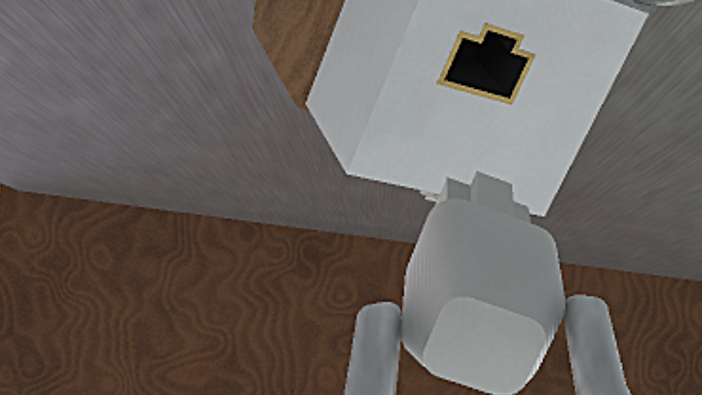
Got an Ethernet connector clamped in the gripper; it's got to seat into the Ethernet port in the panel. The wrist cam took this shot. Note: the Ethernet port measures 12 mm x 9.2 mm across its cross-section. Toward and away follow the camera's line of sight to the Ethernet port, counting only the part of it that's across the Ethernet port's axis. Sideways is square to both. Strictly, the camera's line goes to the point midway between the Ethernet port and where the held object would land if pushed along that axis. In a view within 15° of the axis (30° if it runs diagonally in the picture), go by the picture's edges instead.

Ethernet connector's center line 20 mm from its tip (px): (481, 280)
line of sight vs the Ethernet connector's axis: 23.4°
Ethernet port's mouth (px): (486, 68)
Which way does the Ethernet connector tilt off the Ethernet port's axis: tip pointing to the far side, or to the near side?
far side
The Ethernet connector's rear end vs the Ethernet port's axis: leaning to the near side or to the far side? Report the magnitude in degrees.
21.0° to the near side
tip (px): (478, 212)
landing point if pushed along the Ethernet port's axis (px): (410, 117)
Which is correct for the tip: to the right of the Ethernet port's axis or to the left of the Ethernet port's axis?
left
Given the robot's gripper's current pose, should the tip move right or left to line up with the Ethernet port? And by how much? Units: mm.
13 mm right
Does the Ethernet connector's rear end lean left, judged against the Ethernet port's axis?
yes
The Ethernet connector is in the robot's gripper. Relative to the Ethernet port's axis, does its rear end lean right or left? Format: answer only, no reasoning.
left
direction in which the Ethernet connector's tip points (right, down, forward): [-0.04, -0.49, 0.87]
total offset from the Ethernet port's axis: 14 mm
